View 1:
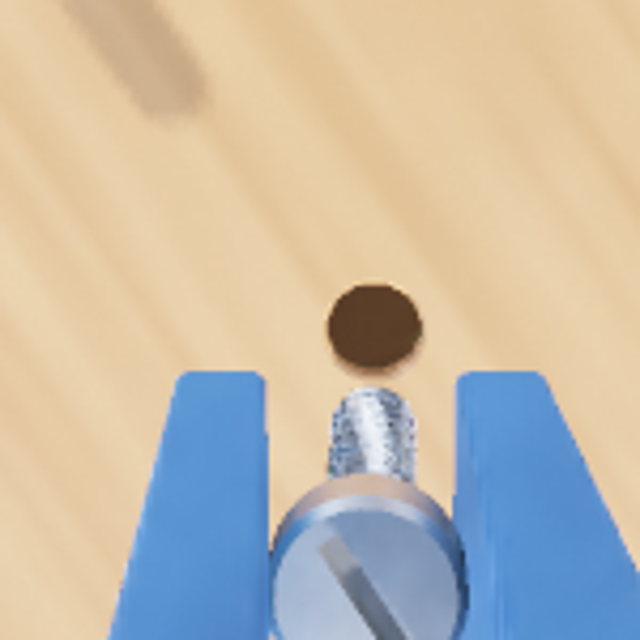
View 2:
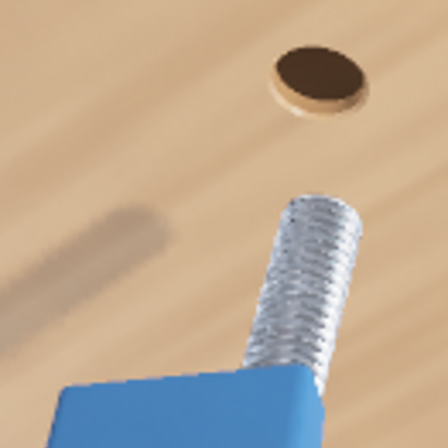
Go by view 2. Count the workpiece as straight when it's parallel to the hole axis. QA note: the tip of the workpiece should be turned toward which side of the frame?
Left

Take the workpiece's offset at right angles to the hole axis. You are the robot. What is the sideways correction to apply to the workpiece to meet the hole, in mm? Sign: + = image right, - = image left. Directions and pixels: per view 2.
-1.8 mm

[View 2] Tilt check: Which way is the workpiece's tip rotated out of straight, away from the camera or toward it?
The tip is rotated 3.3° toward the camera.

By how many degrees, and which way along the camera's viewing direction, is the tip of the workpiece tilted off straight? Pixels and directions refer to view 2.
3.3° toward the camera
